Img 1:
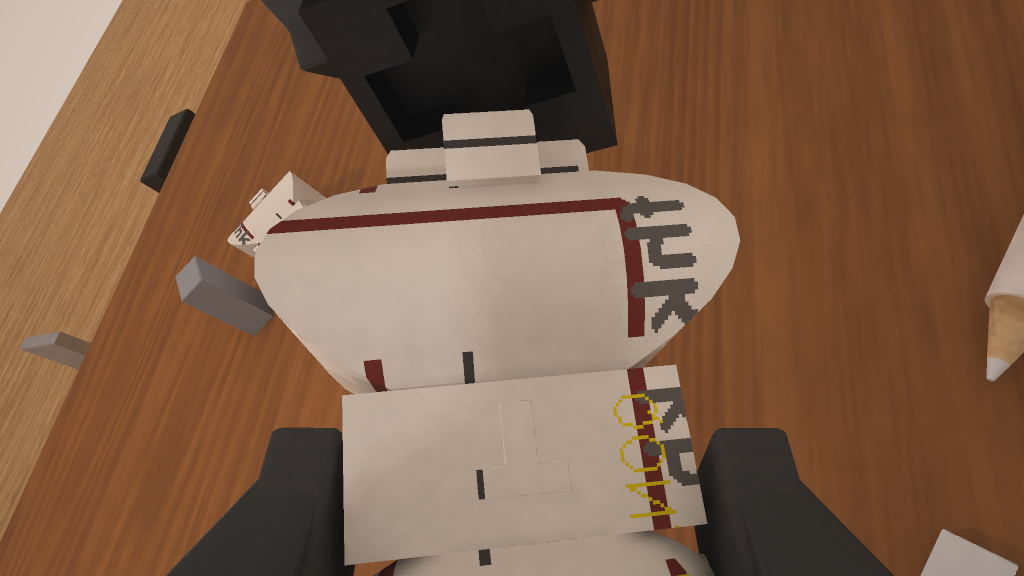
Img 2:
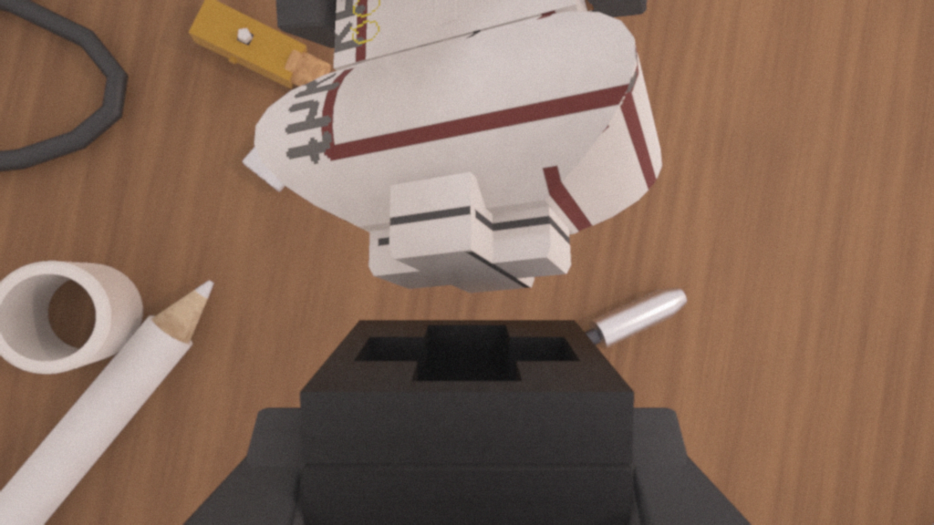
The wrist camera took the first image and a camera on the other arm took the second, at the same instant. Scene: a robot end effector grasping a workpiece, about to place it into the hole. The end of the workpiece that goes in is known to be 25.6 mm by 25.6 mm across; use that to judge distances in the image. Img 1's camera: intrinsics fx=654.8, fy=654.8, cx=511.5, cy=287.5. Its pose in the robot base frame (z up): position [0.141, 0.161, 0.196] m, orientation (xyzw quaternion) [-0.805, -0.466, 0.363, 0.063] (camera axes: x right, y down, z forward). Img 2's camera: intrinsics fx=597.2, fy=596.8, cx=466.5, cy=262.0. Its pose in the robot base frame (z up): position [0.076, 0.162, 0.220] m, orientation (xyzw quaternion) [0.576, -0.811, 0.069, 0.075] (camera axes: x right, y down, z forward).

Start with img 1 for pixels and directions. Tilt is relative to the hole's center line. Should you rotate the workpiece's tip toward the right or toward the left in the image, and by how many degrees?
Toward the right, 10°
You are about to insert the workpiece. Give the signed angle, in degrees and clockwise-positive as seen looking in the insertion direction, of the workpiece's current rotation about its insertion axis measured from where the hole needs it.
+22°
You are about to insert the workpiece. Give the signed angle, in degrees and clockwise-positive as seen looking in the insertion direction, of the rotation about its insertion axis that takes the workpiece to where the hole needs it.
-22°
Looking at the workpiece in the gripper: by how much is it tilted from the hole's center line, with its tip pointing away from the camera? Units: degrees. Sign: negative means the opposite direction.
-18
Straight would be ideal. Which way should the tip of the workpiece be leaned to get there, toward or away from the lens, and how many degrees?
Away from the lens, 18°
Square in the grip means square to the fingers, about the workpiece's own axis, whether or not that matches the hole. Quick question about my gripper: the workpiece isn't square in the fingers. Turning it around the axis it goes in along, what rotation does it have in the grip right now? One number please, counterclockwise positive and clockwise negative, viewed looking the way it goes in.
-4°
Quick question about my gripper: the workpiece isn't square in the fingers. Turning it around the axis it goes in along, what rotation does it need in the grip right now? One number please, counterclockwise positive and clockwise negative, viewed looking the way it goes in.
4°
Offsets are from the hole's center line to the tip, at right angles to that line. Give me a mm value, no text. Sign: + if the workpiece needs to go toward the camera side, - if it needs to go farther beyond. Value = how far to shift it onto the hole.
7.0
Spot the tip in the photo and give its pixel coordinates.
(485, 165)
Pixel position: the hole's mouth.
(470, 83)
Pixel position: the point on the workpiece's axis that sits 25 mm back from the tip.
(503, 342)
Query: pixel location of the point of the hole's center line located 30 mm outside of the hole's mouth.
(450, 244)
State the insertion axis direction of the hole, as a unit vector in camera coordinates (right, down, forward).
[0.03, -0.77, 0.64]
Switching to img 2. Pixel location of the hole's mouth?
(467, 348)
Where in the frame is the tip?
(470, 274)
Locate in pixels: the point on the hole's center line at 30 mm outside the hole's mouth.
(467, 103)
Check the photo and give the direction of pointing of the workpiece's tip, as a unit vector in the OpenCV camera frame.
[0.01, 0.97, -0.24]
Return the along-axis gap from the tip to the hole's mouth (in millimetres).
8.2
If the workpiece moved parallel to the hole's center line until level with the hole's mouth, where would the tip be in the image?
(470, 333)
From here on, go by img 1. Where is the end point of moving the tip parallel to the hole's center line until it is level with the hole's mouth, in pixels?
(488, 128)
